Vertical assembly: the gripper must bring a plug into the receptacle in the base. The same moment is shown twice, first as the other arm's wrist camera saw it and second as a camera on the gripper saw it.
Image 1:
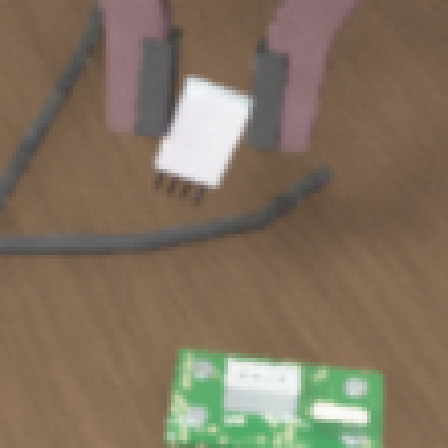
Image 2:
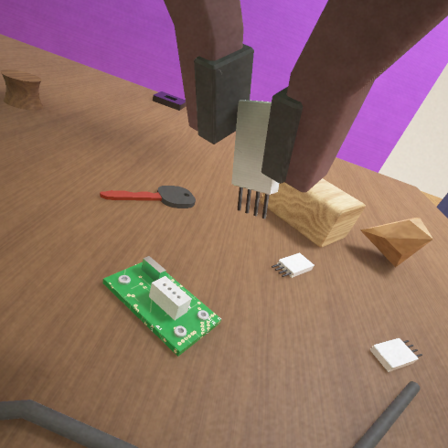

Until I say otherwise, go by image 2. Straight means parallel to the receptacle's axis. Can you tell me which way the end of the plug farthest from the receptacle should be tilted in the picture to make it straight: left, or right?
Right
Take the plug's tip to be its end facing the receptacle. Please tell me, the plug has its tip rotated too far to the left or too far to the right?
Too far to the right.
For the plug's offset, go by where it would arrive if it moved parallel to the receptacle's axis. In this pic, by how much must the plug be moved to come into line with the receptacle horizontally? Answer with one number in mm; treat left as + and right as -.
+15.3 mm
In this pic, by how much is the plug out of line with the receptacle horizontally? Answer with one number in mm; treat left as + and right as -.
-15.3 mm
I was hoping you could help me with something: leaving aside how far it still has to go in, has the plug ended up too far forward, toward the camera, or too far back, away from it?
forward
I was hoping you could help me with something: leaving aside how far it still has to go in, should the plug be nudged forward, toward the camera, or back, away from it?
back
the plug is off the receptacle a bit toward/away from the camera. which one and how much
toward, 11.1 mm
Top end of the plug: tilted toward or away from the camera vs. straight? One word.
away
